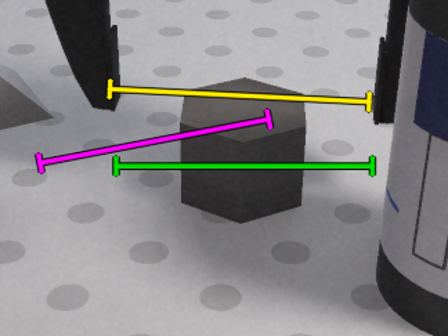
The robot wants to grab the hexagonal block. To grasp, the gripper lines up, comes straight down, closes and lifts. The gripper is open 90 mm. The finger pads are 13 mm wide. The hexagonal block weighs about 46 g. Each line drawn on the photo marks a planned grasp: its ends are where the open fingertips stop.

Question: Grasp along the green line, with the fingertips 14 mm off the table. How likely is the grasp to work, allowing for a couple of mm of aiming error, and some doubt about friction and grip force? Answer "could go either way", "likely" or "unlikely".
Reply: likely
